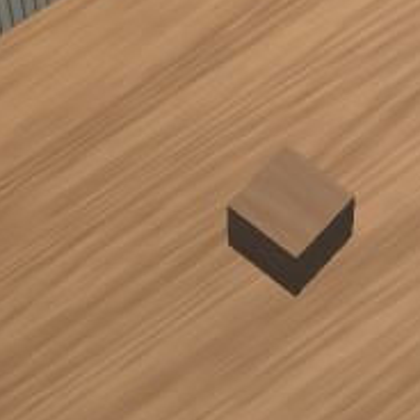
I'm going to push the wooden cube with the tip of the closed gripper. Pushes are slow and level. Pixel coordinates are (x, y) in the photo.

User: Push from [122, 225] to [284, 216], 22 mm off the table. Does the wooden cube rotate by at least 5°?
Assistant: No.
